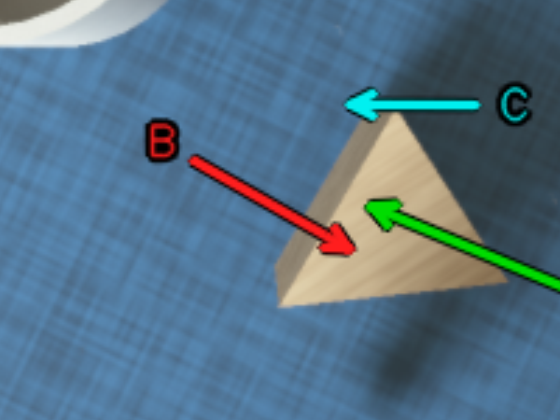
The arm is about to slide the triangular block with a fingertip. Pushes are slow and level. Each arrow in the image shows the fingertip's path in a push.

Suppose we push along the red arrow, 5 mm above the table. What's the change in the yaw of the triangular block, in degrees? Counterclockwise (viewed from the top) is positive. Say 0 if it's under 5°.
46
